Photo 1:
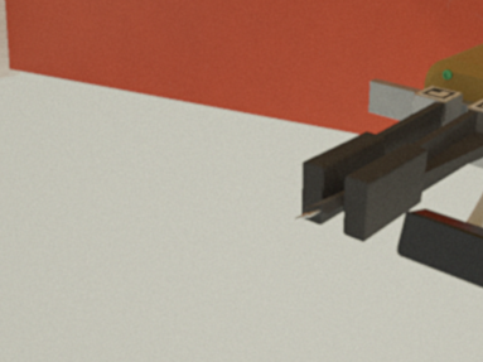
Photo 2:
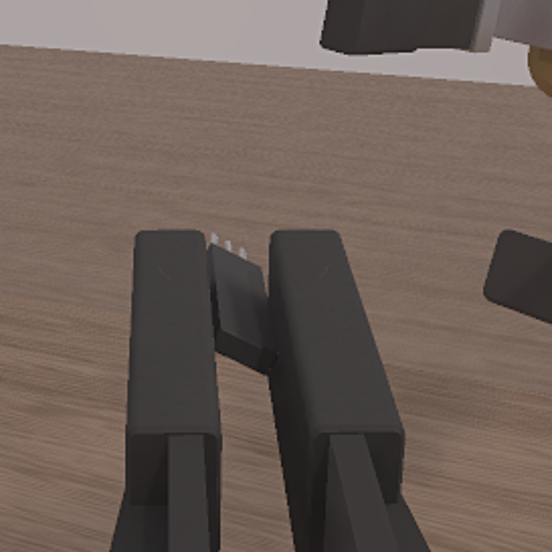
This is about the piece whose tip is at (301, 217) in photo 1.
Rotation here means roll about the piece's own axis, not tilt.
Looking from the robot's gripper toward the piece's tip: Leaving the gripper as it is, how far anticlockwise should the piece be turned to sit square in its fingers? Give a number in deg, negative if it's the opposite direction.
28
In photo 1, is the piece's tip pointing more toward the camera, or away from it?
Toward
